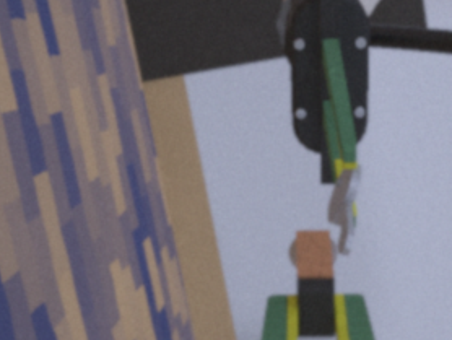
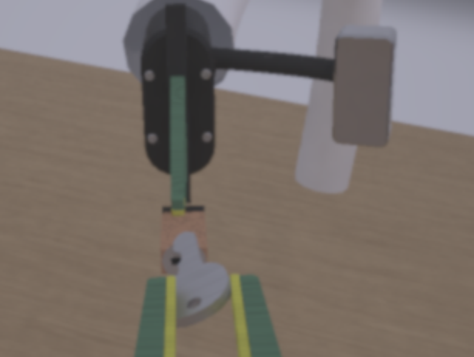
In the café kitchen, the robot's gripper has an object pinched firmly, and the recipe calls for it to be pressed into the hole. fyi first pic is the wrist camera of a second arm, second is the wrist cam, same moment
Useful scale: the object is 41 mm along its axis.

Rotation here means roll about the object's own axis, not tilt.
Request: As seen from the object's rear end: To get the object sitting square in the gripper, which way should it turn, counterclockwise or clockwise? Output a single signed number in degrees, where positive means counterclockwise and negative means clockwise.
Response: -23.4
